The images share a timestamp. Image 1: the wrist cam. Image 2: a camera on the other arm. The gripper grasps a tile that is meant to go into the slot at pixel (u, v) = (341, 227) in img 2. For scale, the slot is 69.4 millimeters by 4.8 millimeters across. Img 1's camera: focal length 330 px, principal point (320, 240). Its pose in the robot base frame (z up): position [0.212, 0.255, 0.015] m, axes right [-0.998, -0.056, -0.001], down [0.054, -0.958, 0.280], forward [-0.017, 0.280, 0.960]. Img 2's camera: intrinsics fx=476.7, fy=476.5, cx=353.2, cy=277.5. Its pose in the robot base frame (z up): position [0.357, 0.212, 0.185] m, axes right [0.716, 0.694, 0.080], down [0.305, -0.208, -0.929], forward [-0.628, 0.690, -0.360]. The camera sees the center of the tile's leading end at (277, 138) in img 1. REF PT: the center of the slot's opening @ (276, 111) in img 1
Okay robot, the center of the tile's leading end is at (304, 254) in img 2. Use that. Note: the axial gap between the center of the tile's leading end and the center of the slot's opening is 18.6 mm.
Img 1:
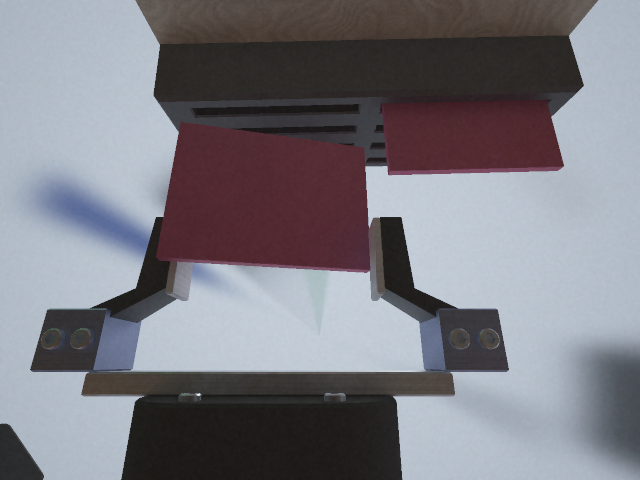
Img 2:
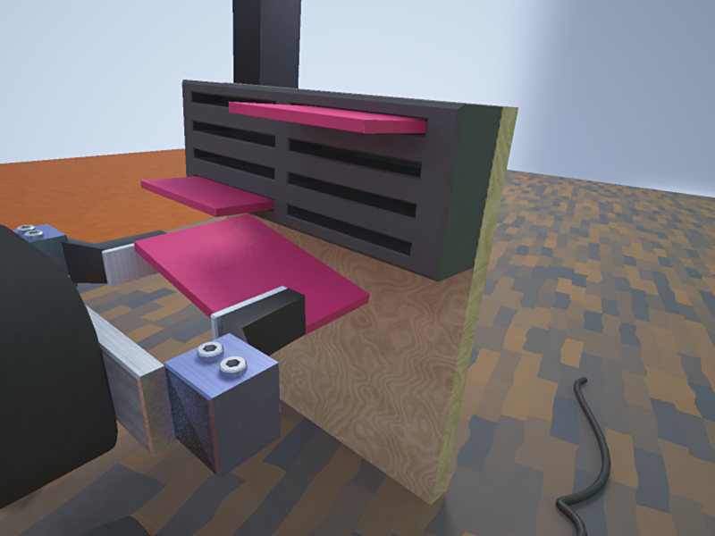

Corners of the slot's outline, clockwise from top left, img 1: (191, 109), (359, 105), (358, 112), (195, 116)
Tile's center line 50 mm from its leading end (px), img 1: (270, 264)
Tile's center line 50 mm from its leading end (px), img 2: (189, 294)

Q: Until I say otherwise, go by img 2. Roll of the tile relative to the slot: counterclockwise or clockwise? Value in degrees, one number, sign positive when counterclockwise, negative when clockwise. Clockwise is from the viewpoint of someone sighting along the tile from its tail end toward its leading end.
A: -13

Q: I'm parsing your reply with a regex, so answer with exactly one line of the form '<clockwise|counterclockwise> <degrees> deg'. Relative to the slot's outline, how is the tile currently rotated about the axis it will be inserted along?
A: clockwise 13 deg
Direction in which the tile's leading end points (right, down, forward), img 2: [0.66, -0.29, 0.70]
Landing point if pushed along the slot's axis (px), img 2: (337, 246)

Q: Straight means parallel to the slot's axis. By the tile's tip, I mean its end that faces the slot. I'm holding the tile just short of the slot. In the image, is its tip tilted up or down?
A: Up

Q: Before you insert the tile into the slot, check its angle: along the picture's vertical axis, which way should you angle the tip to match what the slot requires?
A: Down
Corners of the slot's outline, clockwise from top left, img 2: (286, 204), (410, 243), (408, 256), (286, 215)
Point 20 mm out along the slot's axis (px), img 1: (276, 153)

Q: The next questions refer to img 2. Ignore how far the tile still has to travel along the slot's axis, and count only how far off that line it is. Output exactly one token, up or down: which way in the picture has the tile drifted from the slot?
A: down

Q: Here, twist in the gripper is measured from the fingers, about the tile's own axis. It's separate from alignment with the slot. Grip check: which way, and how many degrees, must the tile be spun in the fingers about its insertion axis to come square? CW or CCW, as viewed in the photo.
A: CCW 13°

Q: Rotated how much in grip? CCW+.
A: -13°

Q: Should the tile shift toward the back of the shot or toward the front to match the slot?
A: Toward the front

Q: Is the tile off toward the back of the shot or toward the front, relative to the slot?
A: Toward the back
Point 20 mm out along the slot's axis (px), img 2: (304, 235)
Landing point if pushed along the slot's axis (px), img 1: (277, 97)
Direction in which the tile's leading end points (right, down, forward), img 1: [0.00, -0.94, 0.35]

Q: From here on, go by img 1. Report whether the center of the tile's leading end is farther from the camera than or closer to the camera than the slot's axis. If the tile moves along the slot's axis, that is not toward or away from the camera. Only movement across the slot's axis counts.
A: Closer

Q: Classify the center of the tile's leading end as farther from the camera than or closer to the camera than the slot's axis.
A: Closer

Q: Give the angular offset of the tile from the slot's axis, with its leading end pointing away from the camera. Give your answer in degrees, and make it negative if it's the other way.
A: 4
